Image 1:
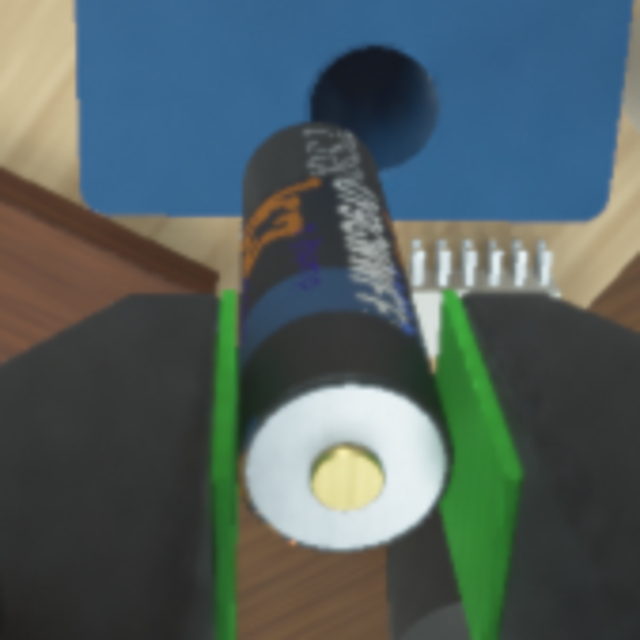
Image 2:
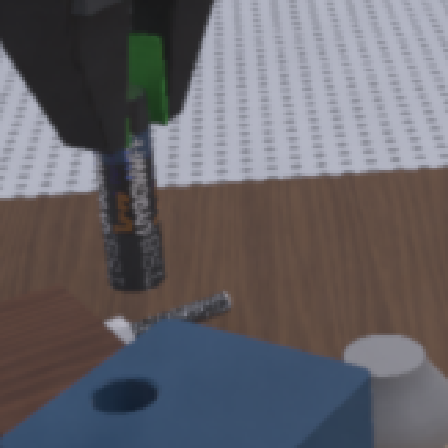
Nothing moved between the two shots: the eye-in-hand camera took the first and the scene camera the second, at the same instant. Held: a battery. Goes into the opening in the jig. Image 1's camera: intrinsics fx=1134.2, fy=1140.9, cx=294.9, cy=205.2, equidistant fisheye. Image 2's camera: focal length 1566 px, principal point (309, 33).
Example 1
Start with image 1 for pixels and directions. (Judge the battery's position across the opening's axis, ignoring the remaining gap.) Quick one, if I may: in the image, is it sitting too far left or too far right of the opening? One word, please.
left
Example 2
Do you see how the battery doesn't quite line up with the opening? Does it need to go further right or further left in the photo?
It needs to go further right.
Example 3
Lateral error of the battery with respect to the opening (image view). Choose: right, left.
Left
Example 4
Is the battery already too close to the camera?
Yes
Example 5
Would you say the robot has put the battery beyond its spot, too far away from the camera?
No
